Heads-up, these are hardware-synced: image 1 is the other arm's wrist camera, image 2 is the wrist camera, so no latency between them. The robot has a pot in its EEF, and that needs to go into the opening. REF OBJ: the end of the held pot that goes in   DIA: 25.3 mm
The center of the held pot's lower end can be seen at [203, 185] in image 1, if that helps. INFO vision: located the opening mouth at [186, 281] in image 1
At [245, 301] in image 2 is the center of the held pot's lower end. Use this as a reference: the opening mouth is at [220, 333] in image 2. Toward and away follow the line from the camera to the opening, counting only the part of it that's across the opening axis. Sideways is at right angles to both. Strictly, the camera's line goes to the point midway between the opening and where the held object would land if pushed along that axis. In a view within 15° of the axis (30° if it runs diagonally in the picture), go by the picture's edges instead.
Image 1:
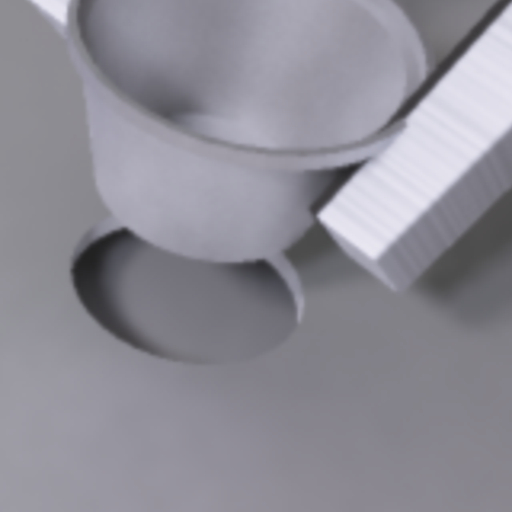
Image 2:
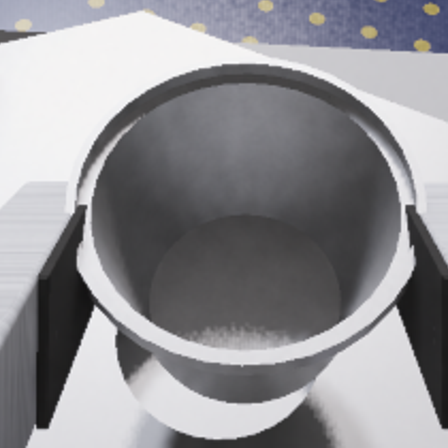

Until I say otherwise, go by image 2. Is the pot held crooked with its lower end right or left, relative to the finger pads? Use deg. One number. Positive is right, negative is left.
0
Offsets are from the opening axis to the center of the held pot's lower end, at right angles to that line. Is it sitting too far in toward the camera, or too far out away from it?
Too far in toward the camera
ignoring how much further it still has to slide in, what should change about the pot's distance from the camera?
make it farther
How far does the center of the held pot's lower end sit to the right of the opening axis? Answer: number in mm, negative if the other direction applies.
2.8
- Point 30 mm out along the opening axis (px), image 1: [235, 84]
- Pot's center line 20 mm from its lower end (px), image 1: [244, 52]
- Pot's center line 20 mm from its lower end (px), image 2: [246, 205]
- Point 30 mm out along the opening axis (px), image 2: [230, 196]
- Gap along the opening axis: 12.2 mm
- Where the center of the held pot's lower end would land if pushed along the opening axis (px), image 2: [240, 352]
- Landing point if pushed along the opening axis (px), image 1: [184, 260]
